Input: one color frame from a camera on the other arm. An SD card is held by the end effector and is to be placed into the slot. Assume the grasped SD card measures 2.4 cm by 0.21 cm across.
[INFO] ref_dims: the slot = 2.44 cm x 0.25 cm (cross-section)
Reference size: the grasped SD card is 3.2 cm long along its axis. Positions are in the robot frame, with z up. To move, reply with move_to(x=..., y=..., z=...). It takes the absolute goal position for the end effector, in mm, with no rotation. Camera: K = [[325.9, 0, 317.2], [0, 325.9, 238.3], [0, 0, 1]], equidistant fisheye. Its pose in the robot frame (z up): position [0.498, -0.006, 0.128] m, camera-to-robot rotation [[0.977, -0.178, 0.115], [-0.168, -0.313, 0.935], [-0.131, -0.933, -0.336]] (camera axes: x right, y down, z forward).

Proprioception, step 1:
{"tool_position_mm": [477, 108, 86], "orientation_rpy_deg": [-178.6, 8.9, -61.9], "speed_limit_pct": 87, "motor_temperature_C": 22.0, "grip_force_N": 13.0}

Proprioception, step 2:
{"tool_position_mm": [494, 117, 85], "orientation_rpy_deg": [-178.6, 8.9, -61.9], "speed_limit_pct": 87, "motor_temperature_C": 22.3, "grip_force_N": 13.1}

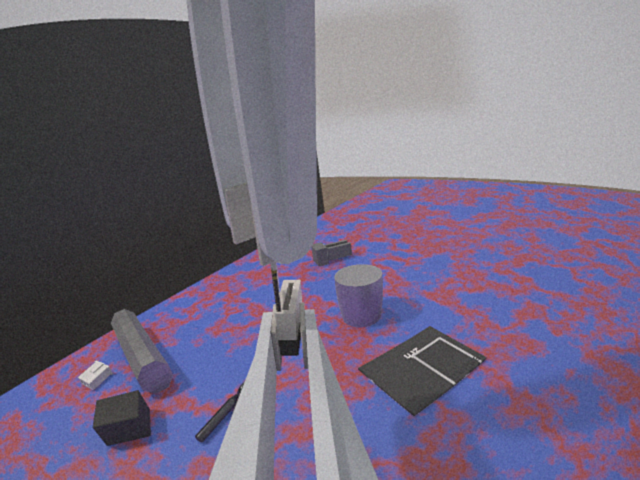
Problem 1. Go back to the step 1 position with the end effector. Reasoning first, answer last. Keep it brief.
Now at [494, 117, 85]
Move by [-17, -9, 1]
x: 494 - 17 = 477
y: 117 - 9 = 108
z: 85 + 1 = 86
Answer: move_to(x=477, y=108, z=86)

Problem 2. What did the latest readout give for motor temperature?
22.3 C

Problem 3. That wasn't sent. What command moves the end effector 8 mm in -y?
move_to(x=494, y=109, z=85)
